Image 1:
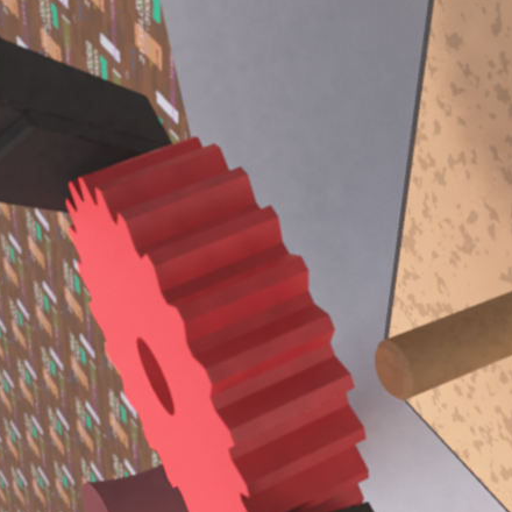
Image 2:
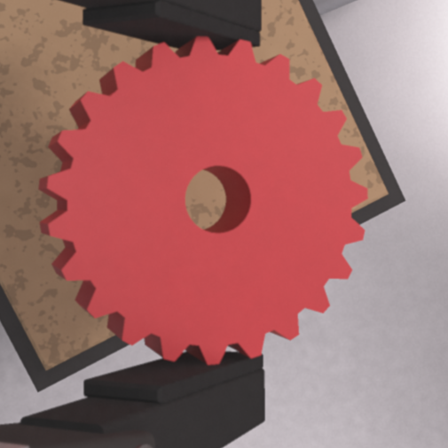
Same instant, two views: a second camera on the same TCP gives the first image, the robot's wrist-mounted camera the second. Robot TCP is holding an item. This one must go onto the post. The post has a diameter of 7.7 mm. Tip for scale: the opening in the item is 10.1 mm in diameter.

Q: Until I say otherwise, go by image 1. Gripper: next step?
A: Swing the item's back end 4° toward the top of the picture and 7° nearer to the camera, pivoting on its leading end. Shift the item 10.2 mm toward the bottom of the picture and 6.0 mm nearer to the camera. Then guide it straight on.
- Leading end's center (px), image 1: [262, 329]
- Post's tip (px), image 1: [389, 372]
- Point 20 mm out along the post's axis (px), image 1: [243, 430]
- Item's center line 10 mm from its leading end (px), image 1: [187, 362]
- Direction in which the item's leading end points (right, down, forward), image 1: [0.84, -0.38, 0.38]
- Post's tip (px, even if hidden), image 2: [171, 132]
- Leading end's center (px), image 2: [195, 199]
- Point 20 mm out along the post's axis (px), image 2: [182, 126]
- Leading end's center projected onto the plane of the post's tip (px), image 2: [188, 198]
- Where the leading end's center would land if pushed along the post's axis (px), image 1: [338, 302]

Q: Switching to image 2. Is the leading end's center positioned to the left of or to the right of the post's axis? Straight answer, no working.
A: Right
